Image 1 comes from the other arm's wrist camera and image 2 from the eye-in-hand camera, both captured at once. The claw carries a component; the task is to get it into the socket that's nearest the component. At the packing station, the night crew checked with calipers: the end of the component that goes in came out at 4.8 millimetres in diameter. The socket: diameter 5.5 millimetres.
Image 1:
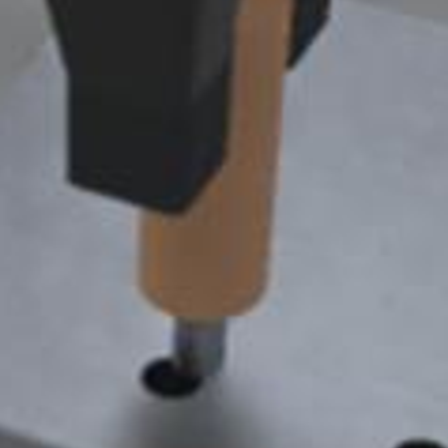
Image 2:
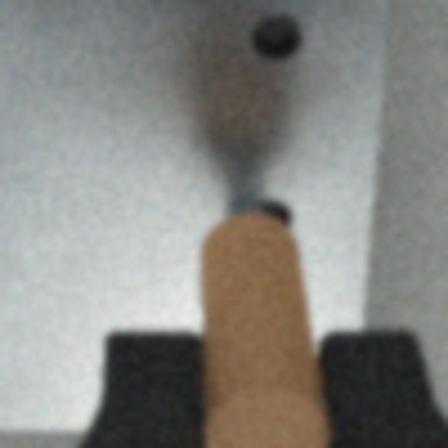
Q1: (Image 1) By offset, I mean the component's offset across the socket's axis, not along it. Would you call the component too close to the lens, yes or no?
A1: No

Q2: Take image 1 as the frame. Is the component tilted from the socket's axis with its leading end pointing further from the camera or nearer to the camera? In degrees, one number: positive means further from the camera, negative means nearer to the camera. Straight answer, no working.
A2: 0
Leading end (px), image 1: x=197, y=360
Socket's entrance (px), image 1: x=171, y=377
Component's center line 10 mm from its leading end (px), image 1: x=202, y=274
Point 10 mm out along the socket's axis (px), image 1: x=175, y=291
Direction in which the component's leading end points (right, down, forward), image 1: [0.02, 0.71, 0.70]
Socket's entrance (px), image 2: x=269, y=218
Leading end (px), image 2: x=245, y=210
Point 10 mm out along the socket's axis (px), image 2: x=275, y=266
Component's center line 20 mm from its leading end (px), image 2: x=254, y=312
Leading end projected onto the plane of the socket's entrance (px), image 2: x=245, y=210
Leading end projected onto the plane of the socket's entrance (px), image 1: x=197, y=362
